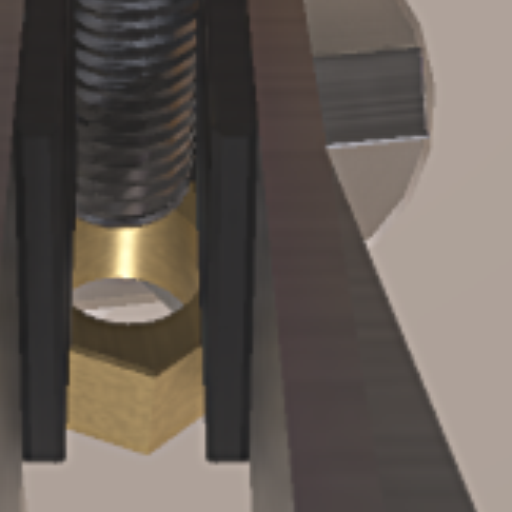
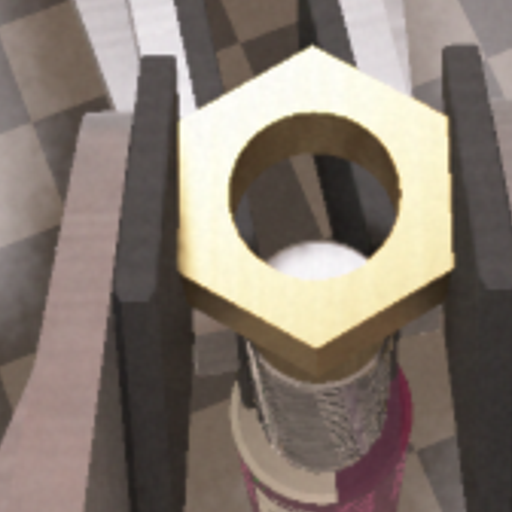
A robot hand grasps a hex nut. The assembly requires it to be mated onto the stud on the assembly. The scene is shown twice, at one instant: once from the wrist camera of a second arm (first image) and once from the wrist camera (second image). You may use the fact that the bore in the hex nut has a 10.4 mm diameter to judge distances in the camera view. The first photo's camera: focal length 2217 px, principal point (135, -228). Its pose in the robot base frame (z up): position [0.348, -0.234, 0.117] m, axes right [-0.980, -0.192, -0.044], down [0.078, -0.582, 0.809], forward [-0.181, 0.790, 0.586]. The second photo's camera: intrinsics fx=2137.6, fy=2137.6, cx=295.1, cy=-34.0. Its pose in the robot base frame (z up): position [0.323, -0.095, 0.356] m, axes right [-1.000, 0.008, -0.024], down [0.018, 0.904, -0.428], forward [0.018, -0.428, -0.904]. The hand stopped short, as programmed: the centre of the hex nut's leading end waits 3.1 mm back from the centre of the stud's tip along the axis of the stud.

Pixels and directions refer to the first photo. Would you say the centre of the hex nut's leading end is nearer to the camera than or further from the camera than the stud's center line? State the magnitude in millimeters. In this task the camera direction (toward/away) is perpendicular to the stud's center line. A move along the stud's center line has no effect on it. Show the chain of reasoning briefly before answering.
The first photo: leading end at (127, 257), stud at (118, 174)
The second photo: leading end at (315, 232), stud at (318, 312)
Let g be the gap along the axis, d the offset away from the first photo's camera, and s the offset to the right in the first photo
s ≈ 1.0 mm
In the first photo it looks 5.3 mm out along the axis: 0.66 g - 0.75 d = 5.3
In the second photo it looks 5.0 mm out along the axis: 0.23 g - 0.95 d + 0.21 s = 5.0
Solving: g = 3.2 mm, d = -4.3 mm
=> Nearer, 4.3 mm
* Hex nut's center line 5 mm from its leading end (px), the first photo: (123, 306)
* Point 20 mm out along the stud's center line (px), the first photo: (106, 361)
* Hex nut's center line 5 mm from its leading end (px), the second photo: (314, 209)
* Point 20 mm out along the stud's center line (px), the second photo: (315, 227)
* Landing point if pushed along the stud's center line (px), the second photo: (316, 245)
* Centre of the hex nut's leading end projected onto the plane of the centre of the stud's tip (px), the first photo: (129, 227)
